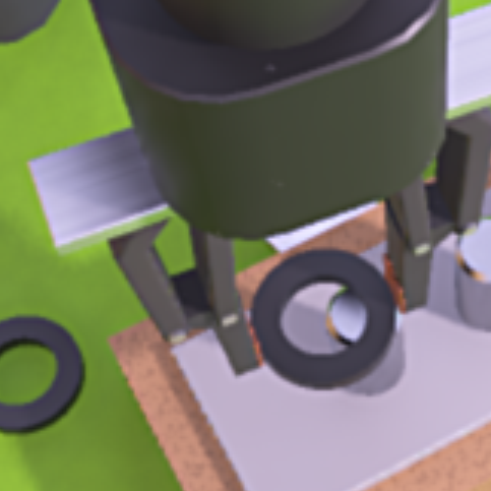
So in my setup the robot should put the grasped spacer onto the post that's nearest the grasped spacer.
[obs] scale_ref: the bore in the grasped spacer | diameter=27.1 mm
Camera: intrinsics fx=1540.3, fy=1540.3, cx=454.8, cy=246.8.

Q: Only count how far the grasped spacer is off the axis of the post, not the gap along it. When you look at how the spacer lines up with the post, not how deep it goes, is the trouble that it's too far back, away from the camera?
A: No
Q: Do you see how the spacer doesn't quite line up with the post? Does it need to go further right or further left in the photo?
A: It needs to go further right.
